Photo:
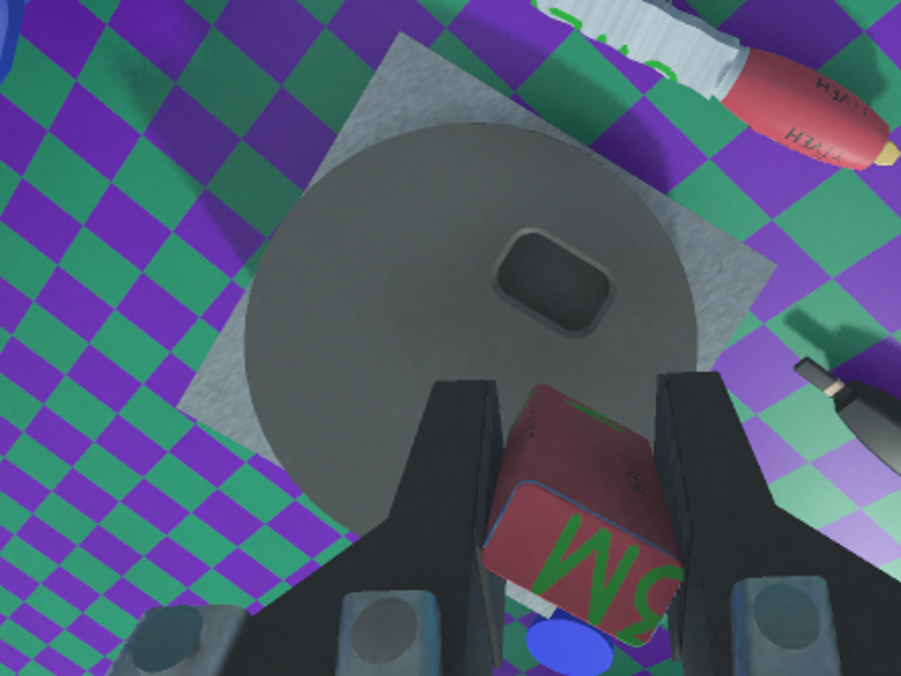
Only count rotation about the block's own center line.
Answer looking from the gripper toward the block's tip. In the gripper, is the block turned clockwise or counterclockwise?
Clockwise

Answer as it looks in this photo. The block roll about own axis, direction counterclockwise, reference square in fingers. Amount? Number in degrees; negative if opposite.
-31

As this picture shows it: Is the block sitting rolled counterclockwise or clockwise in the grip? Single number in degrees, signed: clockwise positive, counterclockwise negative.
31

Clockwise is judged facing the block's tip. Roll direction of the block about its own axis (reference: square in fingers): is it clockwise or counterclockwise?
Counterclockwise
